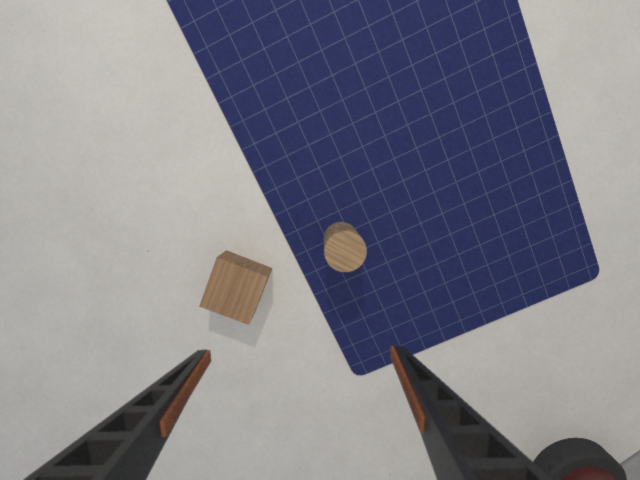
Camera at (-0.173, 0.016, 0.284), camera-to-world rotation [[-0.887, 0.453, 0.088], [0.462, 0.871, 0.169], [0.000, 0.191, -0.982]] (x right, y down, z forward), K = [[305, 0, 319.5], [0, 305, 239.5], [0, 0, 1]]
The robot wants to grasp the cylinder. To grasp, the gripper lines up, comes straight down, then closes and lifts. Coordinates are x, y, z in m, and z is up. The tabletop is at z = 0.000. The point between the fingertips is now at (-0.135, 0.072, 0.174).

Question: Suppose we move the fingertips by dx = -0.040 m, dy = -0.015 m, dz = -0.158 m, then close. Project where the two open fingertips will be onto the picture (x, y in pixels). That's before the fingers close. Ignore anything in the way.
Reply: (303, 222) and (383, 220)

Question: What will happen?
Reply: It slips out as the fingers close.
